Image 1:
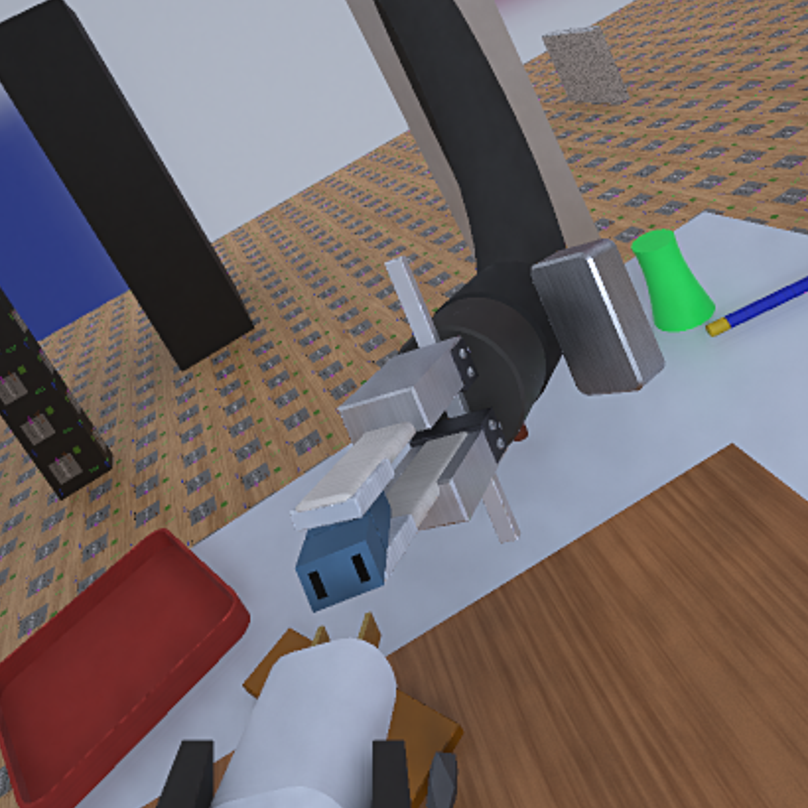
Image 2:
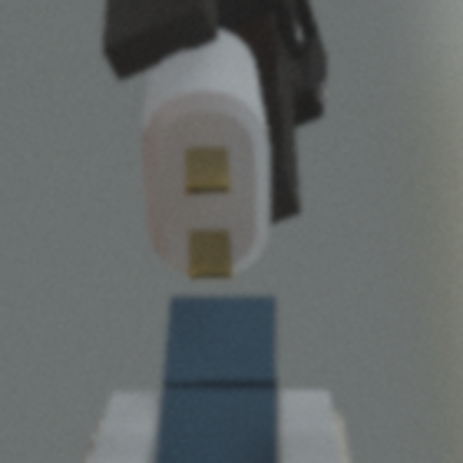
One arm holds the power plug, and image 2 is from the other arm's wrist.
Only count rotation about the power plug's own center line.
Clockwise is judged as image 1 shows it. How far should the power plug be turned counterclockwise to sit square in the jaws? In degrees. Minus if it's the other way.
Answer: -24

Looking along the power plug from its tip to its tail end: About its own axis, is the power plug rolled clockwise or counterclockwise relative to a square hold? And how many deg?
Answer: 24° clockwise

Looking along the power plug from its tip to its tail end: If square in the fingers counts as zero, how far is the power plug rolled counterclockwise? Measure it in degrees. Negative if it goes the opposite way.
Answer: -24
